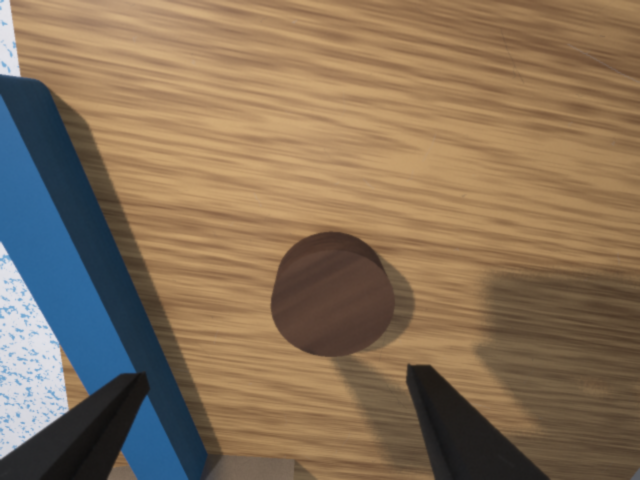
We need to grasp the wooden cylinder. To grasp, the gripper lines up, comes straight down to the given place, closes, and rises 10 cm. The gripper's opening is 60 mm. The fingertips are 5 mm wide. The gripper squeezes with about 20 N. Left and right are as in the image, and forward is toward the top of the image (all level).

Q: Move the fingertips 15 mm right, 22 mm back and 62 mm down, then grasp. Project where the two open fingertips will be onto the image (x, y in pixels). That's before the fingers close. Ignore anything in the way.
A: [261, 309] and [397, 305]

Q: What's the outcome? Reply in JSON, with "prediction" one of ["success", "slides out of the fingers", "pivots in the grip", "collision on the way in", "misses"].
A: {"prediction": "success"}

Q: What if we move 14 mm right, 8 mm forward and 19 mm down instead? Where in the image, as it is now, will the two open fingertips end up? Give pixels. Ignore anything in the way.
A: [227, 306] and [442, 300]
